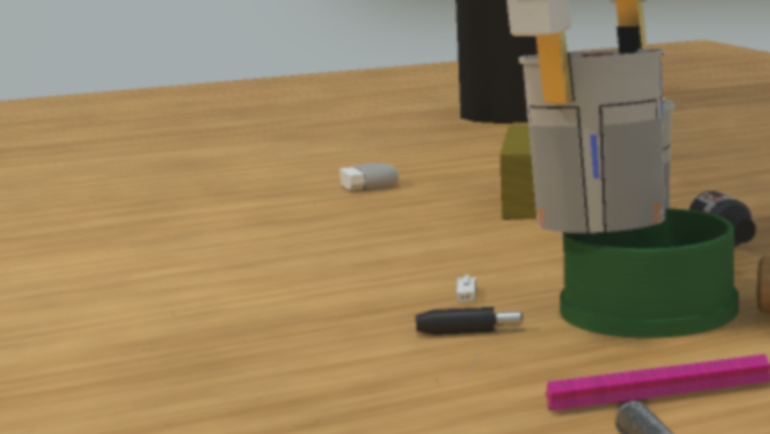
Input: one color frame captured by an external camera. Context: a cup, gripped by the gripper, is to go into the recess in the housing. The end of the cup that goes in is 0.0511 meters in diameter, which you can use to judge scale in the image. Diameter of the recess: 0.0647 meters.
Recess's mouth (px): (648, 227)
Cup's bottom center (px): (601, 221)
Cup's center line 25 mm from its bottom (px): (597, 159)
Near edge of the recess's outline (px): (649, 248)
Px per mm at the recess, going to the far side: 0.6
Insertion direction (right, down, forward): [0.02, 0.98, 0.21]
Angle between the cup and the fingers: 8°
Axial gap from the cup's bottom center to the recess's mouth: 4.3 mm
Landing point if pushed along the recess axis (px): (601, 231)

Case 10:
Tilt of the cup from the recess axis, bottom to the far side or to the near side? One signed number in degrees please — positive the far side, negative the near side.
-5

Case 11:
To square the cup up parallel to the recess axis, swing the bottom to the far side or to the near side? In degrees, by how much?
5° to the far side

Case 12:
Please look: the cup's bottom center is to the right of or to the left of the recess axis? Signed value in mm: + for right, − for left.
-18.8

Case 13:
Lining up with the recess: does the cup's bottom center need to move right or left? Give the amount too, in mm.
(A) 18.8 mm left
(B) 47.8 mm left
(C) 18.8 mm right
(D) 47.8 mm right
C

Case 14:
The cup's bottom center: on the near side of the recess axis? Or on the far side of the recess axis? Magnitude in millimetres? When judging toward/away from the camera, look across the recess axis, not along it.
Hard to tell from this view: somewhere between 12.0 mm to the near side and 0.0 mm. I'd look again from closer, or from another side.

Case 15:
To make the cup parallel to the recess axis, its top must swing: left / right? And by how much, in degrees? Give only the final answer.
2° right
